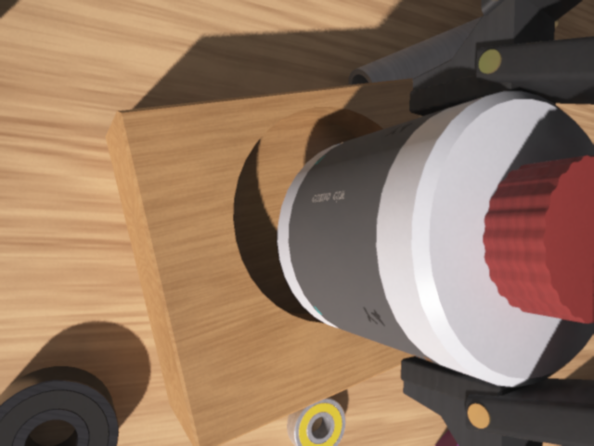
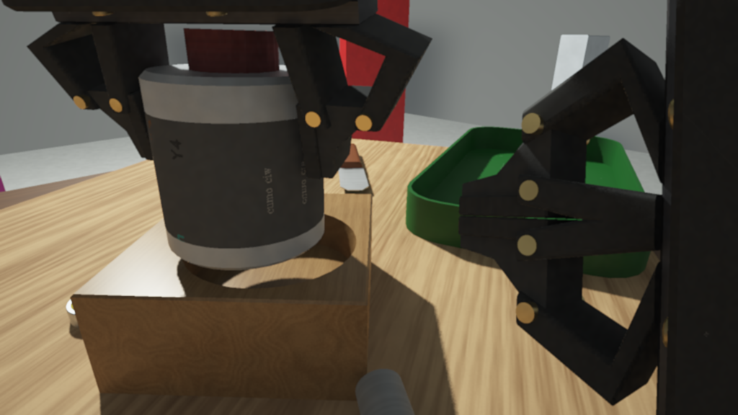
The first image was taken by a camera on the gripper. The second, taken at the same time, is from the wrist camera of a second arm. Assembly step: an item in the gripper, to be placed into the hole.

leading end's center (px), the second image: [250, 234]
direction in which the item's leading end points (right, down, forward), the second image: [-0.03, 0.92, 0.39]
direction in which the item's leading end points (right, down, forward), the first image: [-0.45, 0.01, 0.89]
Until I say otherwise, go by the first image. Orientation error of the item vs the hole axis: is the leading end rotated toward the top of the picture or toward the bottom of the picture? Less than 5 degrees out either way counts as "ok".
ok
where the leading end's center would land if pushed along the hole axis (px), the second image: [251, 245]
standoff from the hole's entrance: 0.50 cm
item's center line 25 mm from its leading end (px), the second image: [244, 172]
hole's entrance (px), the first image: [336, 215]
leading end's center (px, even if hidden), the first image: [360, 235]
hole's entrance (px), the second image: [272, 241]
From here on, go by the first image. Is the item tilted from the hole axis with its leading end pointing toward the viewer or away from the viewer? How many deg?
0 degrees
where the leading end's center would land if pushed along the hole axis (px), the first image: [351, 235]
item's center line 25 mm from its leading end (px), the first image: [414, 236]
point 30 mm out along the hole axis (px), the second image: [266, 169]
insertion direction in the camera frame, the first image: [-0.45, -0.01, 0.89]
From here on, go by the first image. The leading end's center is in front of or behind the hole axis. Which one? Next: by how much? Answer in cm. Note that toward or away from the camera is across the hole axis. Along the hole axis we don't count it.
0.56 cm behind
